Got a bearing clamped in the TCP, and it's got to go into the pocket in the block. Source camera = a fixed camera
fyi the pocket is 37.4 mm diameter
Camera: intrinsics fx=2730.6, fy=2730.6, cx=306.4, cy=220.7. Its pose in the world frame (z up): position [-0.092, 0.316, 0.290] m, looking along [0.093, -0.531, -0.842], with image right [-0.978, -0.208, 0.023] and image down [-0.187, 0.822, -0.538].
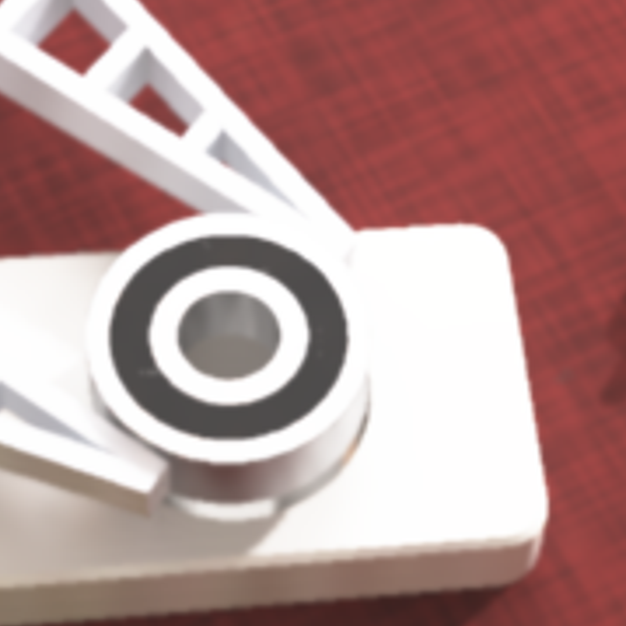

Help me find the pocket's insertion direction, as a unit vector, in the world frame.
[0.00, 0.00, -1.00]

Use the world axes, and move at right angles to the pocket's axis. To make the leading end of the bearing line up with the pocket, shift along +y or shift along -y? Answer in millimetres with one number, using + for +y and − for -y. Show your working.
Move right ≈ 0.5 mm, along [-0.97, -0.22, 0.00]
Move farther from the camera ≈ 2.1 mm, along [0.22, -0.97, 0.00]
y: 0.5 × -0.22 + 2.1 × -0.97 = -2.1 mm
Final answer: -2.1

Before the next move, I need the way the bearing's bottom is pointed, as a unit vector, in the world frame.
[0.00, 0.00, -1.00]

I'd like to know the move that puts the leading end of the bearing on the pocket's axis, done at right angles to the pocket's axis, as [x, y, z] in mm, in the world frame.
[0.0, -2.2, 0.0]

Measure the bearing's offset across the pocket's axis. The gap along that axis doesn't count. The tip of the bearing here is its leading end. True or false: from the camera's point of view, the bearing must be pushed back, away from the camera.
True

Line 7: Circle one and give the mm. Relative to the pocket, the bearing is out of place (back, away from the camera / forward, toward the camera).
Forward, toward the camera, 2.1 mm

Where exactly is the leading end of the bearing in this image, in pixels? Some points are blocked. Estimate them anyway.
(229, 379)

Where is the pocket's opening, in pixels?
(233, 392)

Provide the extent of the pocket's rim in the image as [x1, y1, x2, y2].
[93, 273, 373, 518]

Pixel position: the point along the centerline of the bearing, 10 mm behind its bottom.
(228, 341)

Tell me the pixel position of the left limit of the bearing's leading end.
(89, 380)

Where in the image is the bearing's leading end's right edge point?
(368, 379)

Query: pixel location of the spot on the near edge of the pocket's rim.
(233, 518)

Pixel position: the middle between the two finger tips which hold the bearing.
(254, 374)

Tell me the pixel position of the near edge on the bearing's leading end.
(229, 504)

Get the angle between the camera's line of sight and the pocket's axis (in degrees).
29°

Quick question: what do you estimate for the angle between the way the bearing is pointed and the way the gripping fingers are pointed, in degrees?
90°

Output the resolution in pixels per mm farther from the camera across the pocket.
6.6

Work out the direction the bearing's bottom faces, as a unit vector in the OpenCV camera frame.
[-0.02, 0.54, 0.84]

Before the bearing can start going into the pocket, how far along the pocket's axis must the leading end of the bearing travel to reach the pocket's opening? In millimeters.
7.3 mm

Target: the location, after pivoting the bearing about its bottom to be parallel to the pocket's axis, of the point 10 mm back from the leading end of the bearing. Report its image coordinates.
(228, 341)

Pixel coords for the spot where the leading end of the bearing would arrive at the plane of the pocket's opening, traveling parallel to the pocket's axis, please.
(229, 406)
